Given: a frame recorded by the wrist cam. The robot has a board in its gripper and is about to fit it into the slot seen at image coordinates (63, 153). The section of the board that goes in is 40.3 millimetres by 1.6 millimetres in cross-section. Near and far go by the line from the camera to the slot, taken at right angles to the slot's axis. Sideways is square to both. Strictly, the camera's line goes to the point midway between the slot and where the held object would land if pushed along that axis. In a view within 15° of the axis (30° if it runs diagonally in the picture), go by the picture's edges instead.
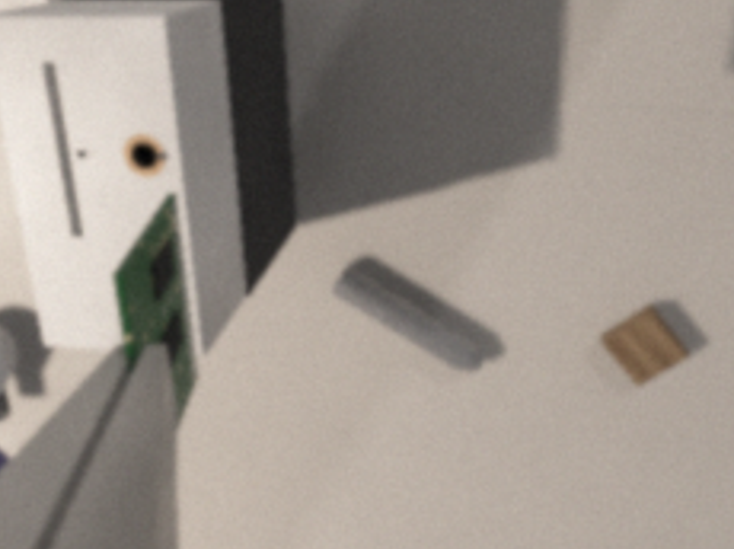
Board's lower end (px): x=184, y=289
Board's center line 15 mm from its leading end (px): x=163, y=330
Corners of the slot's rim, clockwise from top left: x=43, y=63, x=53, y=63, x=82, y=237, x=72, y=237
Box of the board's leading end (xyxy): [168, 193, 198, 375]
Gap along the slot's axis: 30.8 mm
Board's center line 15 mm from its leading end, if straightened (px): x=151, y=326
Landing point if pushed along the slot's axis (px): x=234, y=231
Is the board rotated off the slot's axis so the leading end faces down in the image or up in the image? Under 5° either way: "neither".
Up
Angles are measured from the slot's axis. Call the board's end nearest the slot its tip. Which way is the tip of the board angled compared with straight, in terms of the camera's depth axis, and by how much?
Away from the camera, 4.8°
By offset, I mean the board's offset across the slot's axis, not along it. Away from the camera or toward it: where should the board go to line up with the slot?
Away from it
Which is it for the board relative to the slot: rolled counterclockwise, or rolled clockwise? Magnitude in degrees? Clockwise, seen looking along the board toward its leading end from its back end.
Clockwise, 1.1°
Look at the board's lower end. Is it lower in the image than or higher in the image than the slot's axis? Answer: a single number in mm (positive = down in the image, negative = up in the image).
37.2
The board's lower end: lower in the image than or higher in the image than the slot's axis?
Lower
